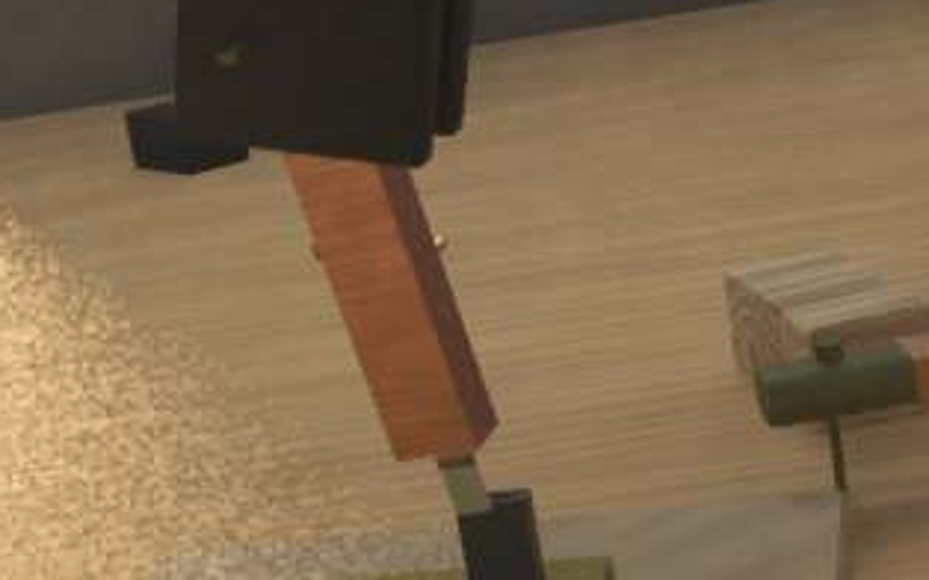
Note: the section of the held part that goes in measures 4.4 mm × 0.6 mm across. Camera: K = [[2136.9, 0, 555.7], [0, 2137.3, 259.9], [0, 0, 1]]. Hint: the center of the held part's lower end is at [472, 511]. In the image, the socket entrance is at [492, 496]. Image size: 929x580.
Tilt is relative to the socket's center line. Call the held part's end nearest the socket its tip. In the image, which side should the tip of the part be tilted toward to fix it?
Left

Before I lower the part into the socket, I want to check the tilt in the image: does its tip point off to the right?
Yes

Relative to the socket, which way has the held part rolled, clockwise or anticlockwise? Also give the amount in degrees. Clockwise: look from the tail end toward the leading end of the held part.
Can't tell exactly from this view: somewhere between 29° clockwise and 3° anticlockwise. A closer look or another angle would help.

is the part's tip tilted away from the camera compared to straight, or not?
yes

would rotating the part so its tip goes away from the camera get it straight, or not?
no

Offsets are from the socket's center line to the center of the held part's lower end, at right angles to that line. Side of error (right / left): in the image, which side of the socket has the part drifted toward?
Left

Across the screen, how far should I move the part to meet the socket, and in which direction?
2.3 mm to the right

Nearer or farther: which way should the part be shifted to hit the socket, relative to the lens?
Farther
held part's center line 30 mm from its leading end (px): [376, 245]
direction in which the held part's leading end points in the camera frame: [0.30, 0.90, 0.31]
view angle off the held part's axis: 67°
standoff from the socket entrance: 0.3 mm
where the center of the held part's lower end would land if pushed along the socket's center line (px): [473, 515]
